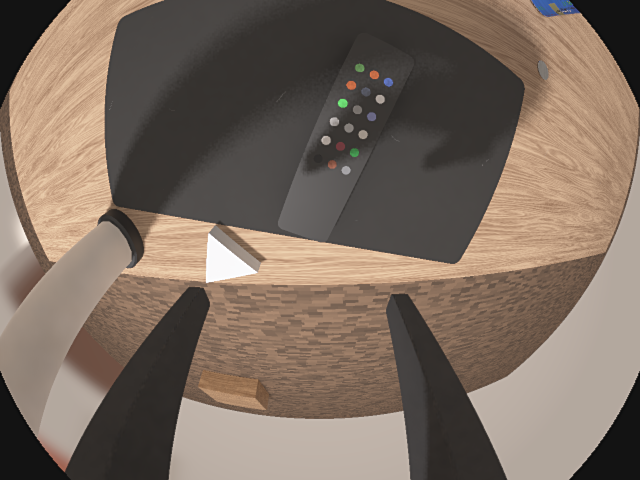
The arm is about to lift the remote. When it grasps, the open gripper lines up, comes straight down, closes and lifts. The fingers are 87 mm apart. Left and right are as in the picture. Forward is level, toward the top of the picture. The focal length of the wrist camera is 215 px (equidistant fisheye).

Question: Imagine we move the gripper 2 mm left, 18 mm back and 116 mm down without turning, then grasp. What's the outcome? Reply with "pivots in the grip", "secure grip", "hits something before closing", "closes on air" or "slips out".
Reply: secure grip

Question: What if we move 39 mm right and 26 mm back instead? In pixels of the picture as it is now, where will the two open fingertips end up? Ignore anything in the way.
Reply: (289, 332) and (438, 325)

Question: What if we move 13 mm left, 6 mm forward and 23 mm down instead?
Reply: (200, 258) and (356, 263)

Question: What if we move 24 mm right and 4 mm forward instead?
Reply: (249, 293) and (434, 293)

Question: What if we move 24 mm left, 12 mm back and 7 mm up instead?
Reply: (174, 314) and (337, 330)

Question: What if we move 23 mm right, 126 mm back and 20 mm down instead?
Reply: (286, 369) and (376, 368)

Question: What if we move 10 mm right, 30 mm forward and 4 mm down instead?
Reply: (211, 239) and (422, 243)

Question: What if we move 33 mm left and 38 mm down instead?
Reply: (187, 250) and (318, 255)

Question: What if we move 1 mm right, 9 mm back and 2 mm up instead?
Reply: (212, 310) and (386, 316)
